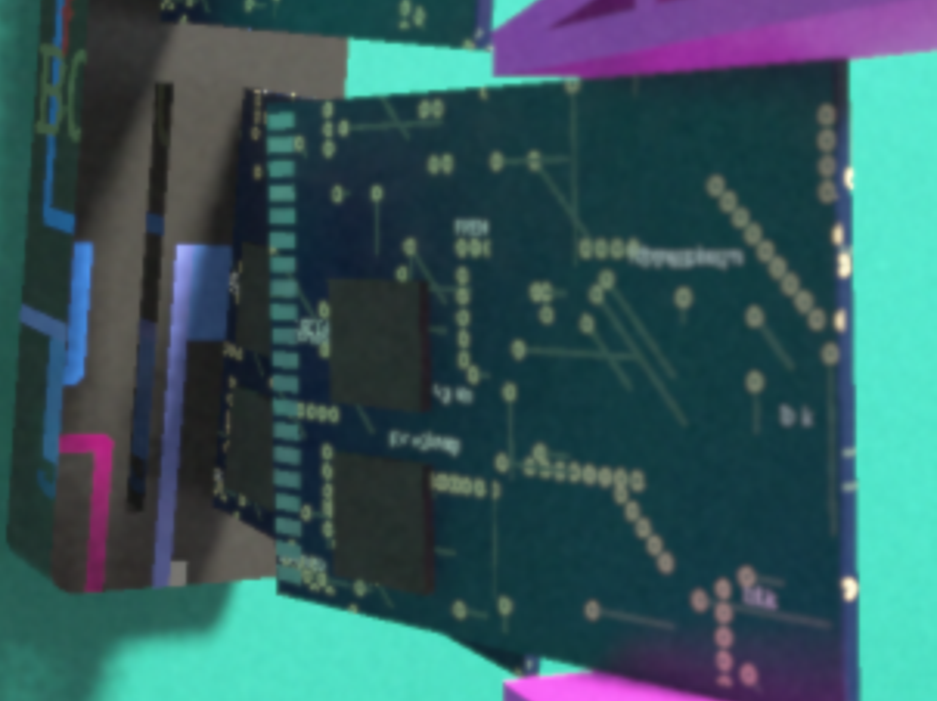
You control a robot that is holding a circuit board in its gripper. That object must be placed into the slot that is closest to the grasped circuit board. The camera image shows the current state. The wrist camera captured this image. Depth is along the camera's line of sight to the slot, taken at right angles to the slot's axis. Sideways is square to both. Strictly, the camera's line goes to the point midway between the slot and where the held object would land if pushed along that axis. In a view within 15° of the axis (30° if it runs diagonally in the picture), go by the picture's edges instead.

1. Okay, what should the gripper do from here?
Tilt the circuit board's rear end 9° toward the bottom of the picture and 5° nearer to the camera, pivoting on its tip. Roll it 2° clockwise, as seen from its rear end. Then push it straight in.
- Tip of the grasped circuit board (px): [278, 349]
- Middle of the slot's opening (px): [149, 299]
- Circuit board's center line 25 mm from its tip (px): [464, 363]
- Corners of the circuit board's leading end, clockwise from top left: [265, 106], [281, 106], [290, 589], [274, 592]
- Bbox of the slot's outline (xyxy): [125, 81, 174, 513]
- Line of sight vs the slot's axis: 24°
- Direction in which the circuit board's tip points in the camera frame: [-0.65, 0.00, 0.76]
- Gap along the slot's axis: 27.8 mm
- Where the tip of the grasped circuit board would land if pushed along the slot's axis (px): [149, 299]
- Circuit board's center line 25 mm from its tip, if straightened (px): [426, 406]
